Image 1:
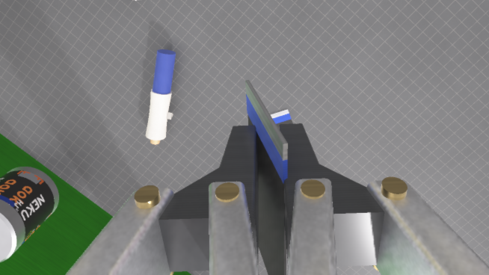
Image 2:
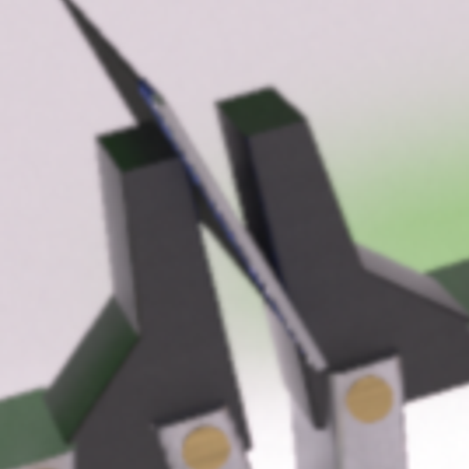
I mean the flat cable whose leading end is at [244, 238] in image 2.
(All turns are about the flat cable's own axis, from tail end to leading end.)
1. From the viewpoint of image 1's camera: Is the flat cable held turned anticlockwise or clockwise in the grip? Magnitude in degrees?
anticlockwise, 16.6 degrees
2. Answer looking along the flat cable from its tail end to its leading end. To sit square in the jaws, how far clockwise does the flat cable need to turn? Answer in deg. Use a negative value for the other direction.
-16.6
